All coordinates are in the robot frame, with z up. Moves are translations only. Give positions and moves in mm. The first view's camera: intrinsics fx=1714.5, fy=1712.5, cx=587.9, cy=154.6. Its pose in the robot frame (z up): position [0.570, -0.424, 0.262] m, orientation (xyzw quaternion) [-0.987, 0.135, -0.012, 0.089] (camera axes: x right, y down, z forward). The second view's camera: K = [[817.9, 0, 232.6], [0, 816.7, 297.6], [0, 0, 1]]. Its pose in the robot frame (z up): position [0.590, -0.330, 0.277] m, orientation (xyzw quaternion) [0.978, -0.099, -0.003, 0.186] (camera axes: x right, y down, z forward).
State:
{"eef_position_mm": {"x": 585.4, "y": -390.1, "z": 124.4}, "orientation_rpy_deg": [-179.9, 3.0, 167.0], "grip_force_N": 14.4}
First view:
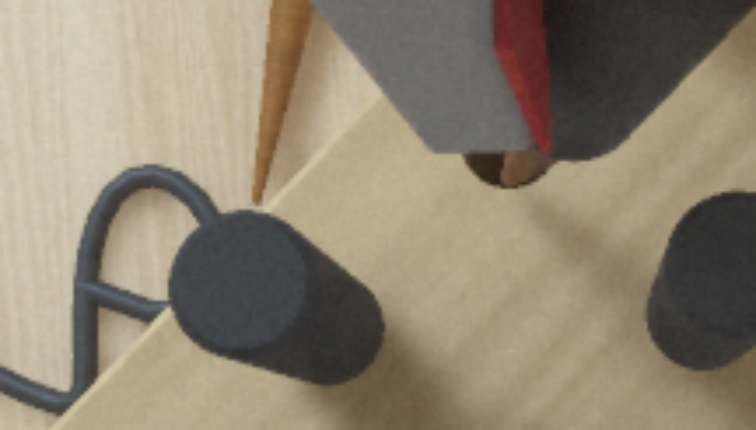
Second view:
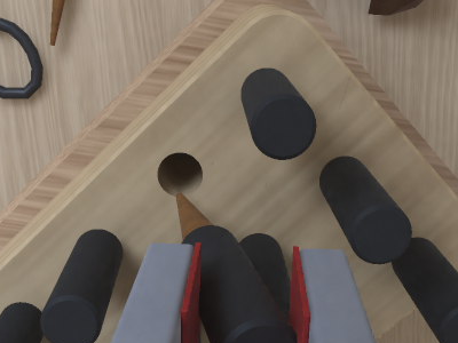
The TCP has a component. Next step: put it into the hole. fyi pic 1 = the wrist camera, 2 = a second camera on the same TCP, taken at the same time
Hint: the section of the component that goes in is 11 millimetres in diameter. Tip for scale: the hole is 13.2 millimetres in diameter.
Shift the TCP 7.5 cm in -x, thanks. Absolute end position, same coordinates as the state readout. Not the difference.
{"x": 510.4, "y": -390.1, "z": 124.4}
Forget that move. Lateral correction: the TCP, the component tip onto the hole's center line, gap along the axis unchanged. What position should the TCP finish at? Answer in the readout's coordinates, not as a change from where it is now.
{"x": 586.7, "y": -384.5, "z": 124.4}
